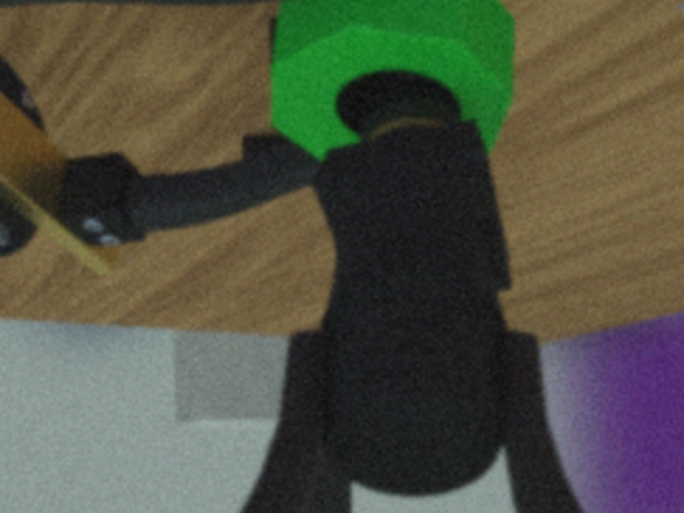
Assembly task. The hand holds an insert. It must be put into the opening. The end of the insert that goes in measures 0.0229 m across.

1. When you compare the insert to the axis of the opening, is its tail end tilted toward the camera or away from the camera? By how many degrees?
21.2° toward
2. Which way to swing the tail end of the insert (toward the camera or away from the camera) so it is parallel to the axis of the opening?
Away
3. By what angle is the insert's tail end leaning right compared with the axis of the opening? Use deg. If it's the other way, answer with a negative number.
1.4
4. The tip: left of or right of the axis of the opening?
Right
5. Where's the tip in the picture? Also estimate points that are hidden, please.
(415, 144)
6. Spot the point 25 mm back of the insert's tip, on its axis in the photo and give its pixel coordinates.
(414, 225)
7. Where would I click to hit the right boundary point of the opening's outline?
(461, 114)
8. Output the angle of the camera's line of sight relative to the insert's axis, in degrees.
35.1
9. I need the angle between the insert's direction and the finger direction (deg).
0.0
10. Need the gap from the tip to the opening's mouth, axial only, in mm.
8
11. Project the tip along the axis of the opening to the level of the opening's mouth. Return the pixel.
(416, 112)
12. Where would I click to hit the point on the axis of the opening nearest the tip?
(395, 142)
